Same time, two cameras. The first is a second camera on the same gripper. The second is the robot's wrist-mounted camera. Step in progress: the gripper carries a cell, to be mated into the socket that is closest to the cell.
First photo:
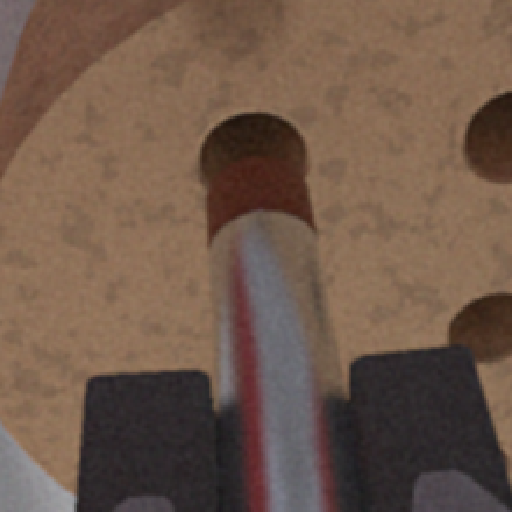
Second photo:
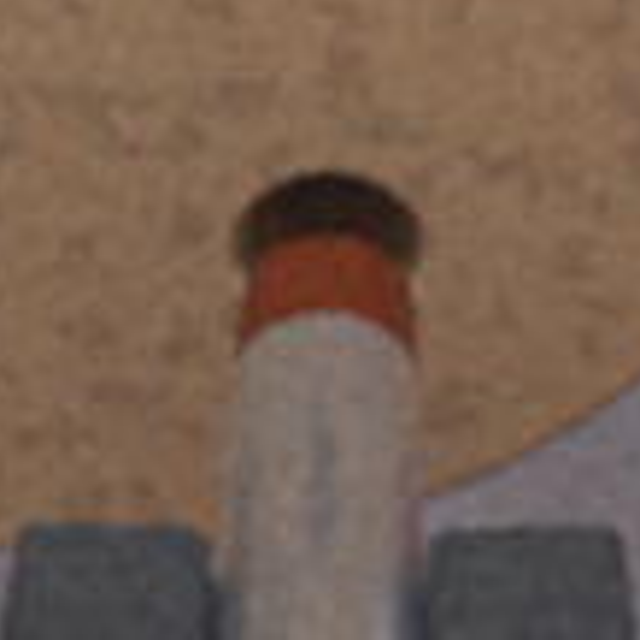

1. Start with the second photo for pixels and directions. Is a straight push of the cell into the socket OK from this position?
Yes. It's lined up and straight, so push it straight in.
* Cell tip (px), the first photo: (257, 197)
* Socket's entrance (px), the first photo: (253, 160)
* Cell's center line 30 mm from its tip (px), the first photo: (282, 421)
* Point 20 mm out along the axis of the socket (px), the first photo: (267, 283)
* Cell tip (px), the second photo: (327, 306)
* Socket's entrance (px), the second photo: (328, 255)
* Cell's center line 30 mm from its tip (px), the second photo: (320, 608)
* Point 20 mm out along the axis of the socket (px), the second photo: (324, 432)
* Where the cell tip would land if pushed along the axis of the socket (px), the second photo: (328, 253)
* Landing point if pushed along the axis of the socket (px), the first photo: (253, 161)

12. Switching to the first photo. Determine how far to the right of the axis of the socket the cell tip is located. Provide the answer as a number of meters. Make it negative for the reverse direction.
0.0000
